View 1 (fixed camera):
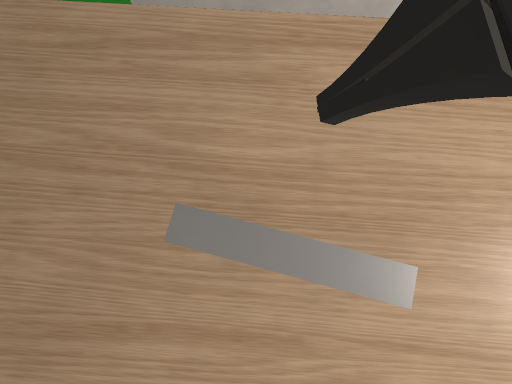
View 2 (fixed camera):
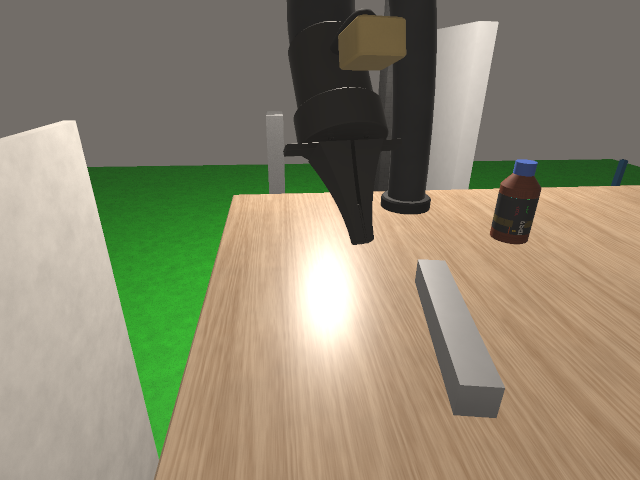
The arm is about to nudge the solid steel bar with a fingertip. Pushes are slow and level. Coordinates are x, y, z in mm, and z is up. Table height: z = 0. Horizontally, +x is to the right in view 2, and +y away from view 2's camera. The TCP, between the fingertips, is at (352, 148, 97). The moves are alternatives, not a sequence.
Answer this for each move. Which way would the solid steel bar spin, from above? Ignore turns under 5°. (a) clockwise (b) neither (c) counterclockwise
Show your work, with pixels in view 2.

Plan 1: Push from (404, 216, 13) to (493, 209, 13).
Center of mass: (448, 320)
Path: (398, 285) to (479, 289)
Looking along the push, its line passes 65 mm left of the center of mass.
Pushing on the left turns it clockwise.
Answer: a

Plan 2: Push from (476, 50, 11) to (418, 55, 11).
Center of mass: (448, 320)
Path: (537, 407) to (456, 402)
Looking along the push, its line passes 95 mm left of the center of mass.
Pushing on the left turns it clockwise.
Answer: a

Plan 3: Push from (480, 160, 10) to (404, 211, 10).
Center of mass: (448, 320)
Path: (484, 318) to (399, 290)
Looking along the push, its line passes 32 mm right of the center of mass.
Pushing on the right turns it counterclockwise.
Answer: c

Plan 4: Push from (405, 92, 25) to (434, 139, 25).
Center of mass: (448, 320)
Path: (429, 353) to (446, 318)
The line of the push goes through the center of mass.
The fingertip meets that side 63° from head-on, so it slides along it, and the force ends up right of the center of mass.
That turns it counterclockwise.
Answer: c

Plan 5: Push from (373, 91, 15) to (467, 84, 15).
Center of mass: (448, 320)
Path: (390, 362) to (506, 369)
Looking along the push, its line passes 62 mm right of the center of mass.
Pushing on the right turns it counterclockwise.
Answer: c
